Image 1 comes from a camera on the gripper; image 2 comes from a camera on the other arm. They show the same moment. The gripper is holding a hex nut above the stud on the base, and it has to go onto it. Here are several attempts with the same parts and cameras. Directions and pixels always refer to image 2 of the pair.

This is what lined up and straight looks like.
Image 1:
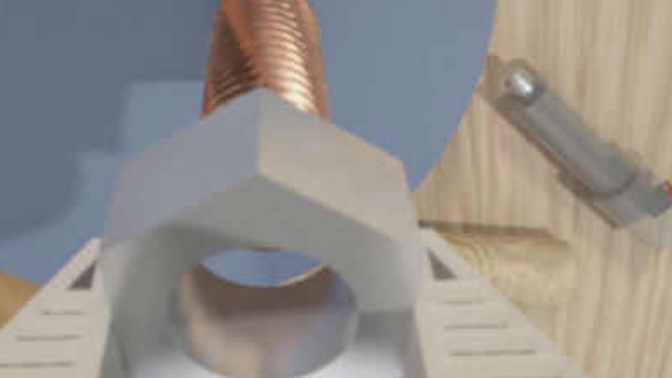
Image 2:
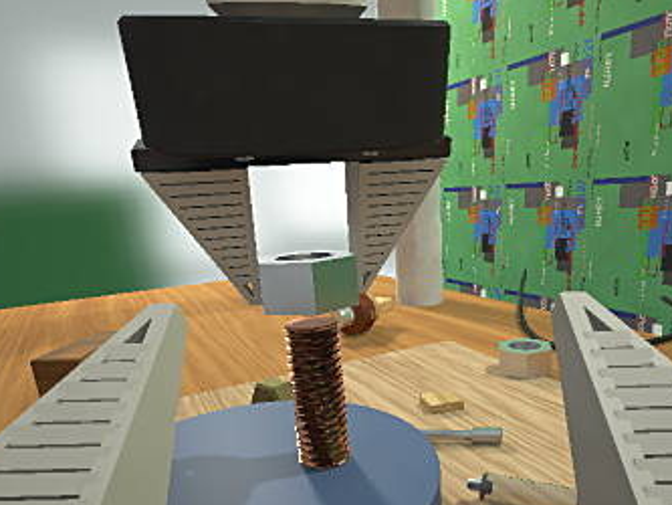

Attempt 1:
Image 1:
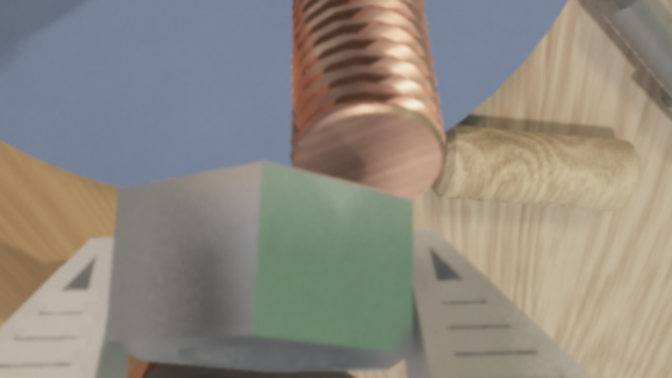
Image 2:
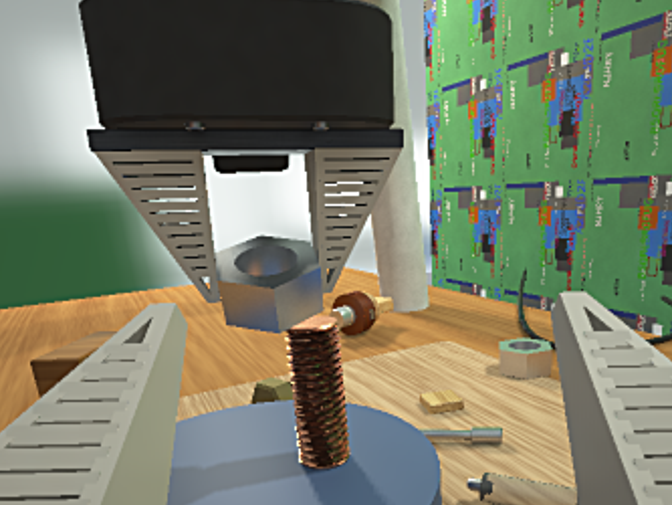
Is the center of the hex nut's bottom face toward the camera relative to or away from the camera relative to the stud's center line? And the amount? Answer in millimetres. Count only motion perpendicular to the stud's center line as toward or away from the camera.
toward, 1.6 mm

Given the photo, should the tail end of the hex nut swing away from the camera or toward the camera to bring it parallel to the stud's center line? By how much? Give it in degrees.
away, 22°

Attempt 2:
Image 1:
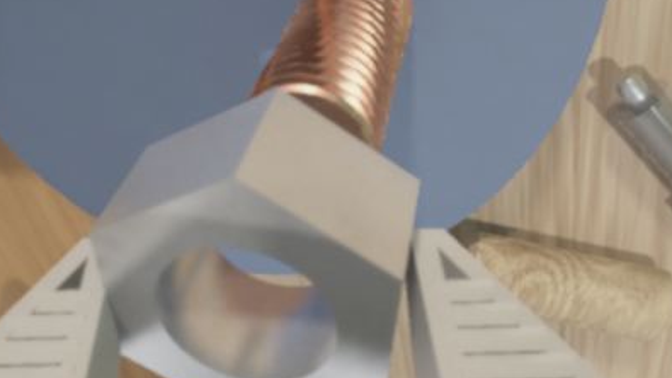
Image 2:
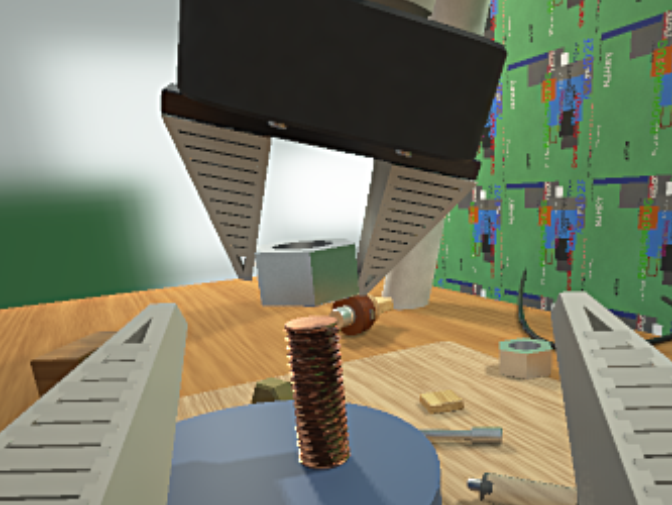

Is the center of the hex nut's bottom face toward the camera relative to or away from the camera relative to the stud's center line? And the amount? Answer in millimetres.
toward, 3.7 mm

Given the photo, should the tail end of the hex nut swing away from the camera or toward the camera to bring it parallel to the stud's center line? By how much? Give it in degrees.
away, 2°

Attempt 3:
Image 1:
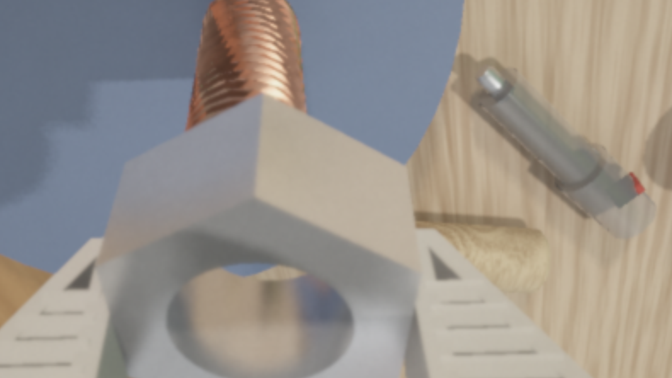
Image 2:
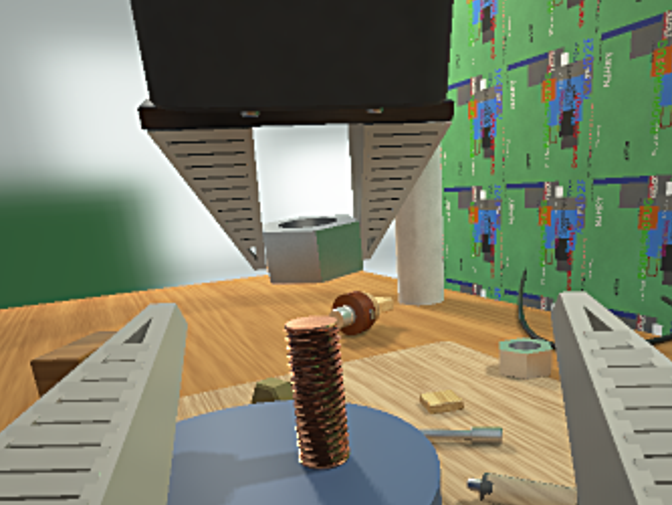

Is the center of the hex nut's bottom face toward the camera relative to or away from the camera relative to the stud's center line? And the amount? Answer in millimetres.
away, 5.3 mm

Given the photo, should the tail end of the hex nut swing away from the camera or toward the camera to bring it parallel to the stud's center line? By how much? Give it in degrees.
away, 6°

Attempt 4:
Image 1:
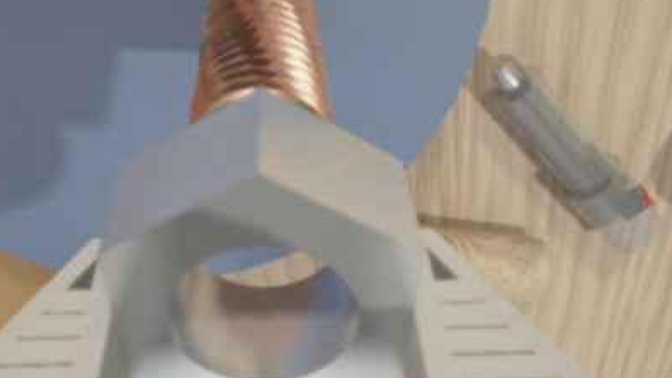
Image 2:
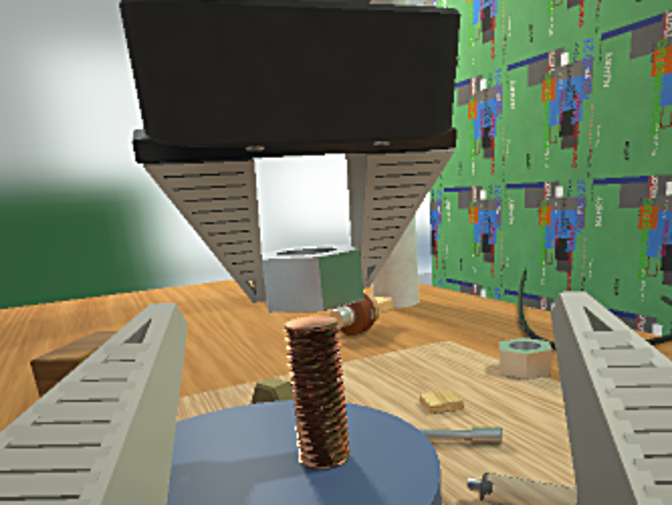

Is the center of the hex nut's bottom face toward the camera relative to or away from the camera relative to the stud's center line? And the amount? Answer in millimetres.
toward, 4.1 mm

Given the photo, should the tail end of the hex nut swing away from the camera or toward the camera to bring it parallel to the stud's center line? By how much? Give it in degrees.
0°

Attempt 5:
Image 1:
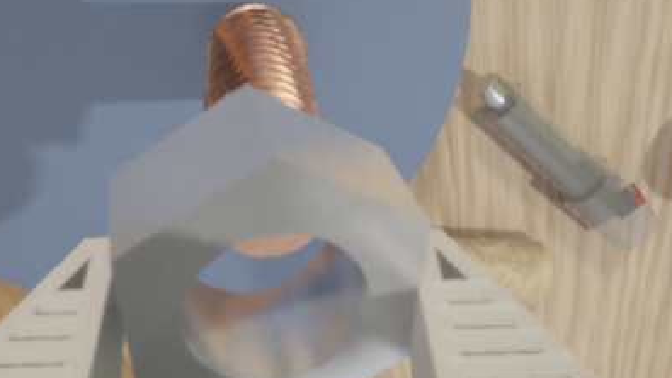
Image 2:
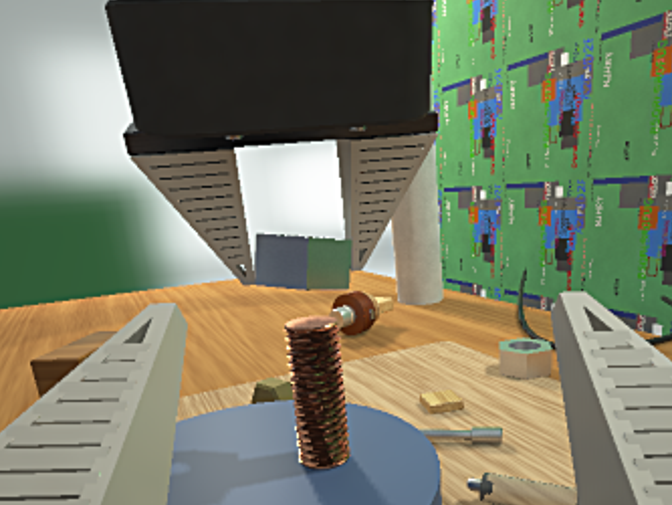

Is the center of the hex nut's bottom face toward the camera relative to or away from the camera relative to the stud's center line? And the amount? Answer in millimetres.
away, 5.7 mm

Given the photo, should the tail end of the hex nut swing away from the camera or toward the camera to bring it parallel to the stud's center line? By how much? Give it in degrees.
toward, 4°
